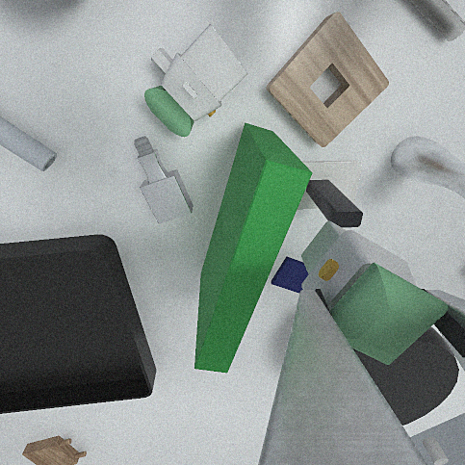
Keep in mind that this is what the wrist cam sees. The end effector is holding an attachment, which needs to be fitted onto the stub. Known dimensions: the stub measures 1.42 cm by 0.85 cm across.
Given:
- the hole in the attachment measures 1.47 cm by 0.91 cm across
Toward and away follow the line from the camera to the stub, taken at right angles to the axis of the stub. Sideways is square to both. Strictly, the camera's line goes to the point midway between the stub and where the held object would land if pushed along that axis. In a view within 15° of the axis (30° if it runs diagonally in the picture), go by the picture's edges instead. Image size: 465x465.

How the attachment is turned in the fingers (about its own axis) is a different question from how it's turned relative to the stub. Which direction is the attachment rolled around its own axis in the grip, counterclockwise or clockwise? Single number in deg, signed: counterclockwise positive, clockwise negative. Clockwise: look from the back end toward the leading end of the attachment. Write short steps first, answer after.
Across its leading end, its midline runs from (323, 269) to (352, 233)
Square in the fingers, that would run from (334, 271) to (341, 230)
So it's rolled about 30° clockwise
So: -30
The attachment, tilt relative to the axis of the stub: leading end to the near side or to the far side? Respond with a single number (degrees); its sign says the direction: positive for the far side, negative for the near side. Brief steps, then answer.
Leading end at (337, 252)
30 mm back along its center line: (368, 299)
If it were straight, that would be at (373, 305)
The difference has a component of 7.7 px to the near side
At about 2.31 px/mm, that's 7.7 / 2.31 = 3.3 mm
Its back end leans asin(3.3 / 30) = 6° that way, so its leading end points to the far side
So: +6
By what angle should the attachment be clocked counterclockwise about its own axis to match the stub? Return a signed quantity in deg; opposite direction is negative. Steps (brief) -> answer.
Across its leading end, its midline runs from (323, 269) to (352, 233)
Matched to the stub, that would run from (334, 271) to (341, 230)
So it's rolled about 30° clockwise
So: +30
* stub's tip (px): (347, 219)
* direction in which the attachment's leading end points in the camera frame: [0.00, -0.40, 0.92]
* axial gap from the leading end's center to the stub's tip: 24.7 mm
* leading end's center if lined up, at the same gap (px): (372, 247)
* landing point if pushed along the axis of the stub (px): (318, 223)
